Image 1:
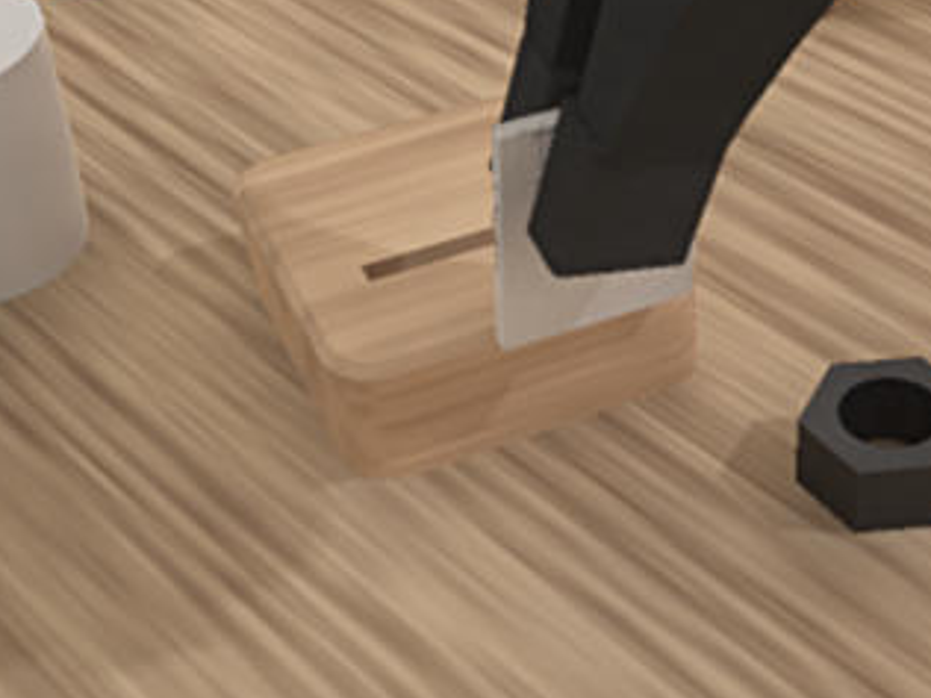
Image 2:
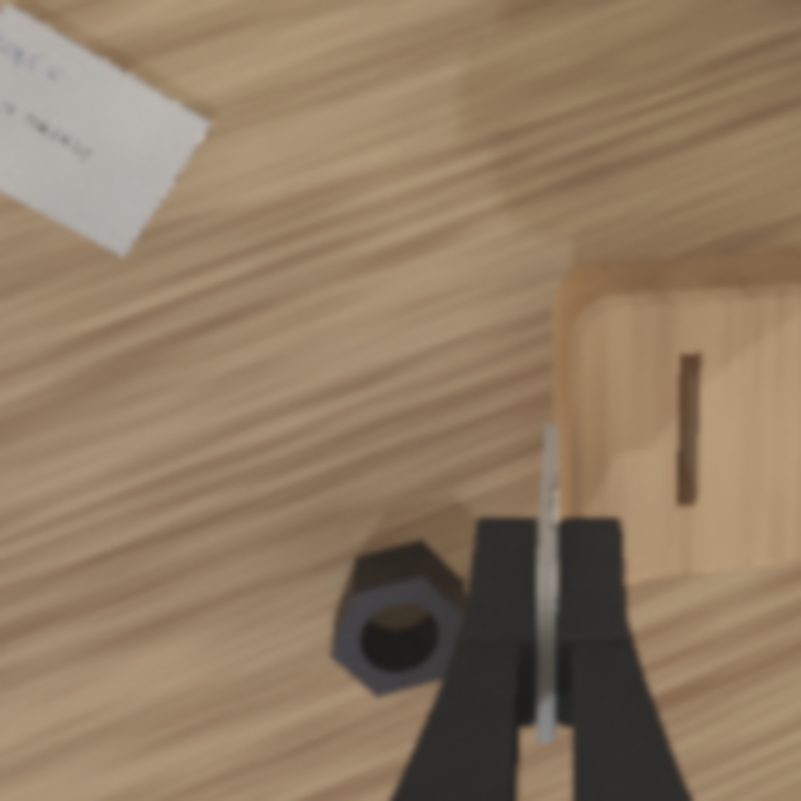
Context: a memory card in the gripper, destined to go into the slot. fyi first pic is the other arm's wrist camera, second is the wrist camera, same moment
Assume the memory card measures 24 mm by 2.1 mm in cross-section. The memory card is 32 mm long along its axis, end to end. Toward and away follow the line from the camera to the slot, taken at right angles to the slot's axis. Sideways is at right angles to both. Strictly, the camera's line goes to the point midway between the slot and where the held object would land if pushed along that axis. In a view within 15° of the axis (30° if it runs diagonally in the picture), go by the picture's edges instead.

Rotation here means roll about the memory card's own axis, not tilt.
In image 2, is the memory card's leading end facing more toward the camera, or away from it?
away

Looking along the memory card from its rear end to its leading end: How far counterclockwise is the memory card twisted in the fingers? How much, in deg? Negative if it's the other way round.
0

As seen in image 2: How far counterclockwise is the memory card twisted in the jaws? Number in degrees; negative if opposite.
0

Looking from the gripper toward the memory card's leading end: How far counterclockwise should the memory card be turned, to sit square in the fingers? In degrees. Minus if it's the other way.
0
